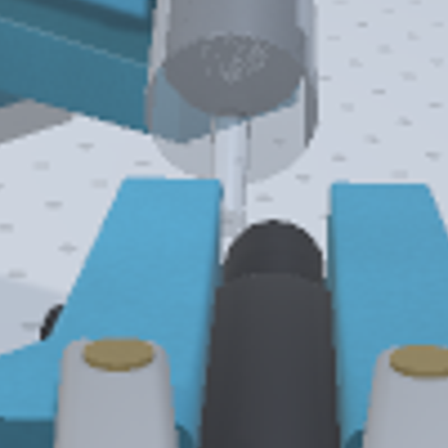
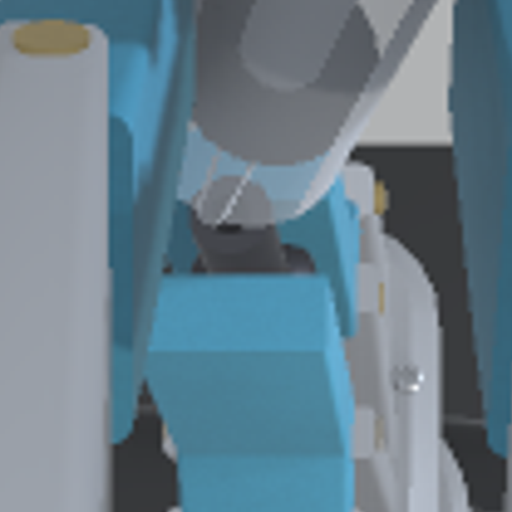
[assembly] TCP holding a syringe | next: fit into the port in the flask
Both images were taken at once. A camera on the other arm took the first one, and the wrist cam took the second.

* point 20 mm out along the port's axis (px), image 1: [275, 203]
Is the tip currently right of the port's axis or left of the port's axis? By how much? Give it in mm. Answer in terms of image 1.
4.8 mm left
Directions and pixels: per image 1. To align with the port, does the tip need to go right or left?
right
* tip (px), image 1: [227, 223]
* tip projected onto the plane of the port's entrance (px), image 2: [227, 254]
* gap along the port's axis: 13.4 mm
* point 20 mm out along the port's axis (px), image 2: [207, 143]
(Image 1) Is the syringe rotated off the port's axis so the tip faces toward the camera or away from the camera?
away
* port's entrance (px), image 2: [230, 214]
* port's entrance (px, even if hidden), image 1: [274, 267]
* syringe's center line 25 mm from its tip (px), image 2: [251, 120]
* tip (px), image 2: [212, 210]
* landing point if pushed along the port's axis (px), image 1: [222, 267]
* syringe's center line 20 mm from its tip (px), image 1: [231, 121]
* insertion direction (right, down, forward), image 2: [0.08, 0.45, 0.89]
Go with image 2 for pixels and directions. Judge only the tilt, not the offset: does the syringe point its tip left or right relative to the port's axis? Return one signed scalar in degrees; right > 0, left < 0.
-14.6
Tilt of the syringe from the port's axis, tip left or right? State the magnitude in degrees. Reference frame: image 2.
14.6° left
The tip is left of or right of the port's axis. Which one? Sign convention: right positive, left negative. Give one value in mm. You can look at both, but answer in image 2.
-1.7
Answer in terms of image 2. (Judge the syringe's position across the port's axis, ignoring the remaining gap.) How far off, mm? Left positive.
1.7 mm
